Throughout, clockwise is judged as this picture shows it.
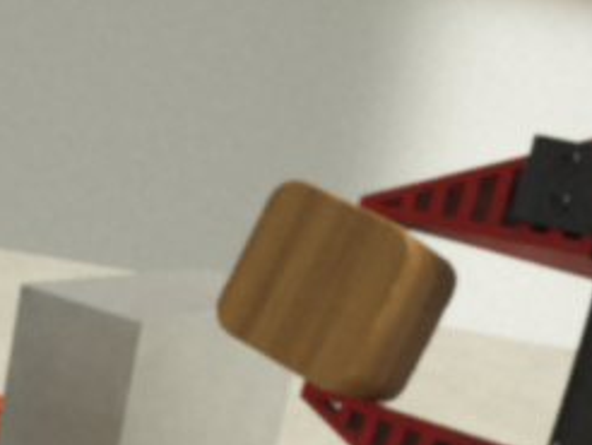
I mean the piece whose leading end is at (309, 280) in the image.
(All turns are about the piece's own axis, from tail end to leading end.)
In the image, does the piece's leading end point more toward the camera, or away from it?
toward
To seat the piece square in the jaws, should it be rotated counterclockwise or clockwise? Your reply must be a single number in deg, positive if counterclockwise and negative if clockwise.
11
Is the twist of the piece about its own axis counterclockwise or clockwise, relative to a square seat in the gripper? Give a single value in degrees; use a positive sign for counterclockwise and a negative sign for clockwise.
-11
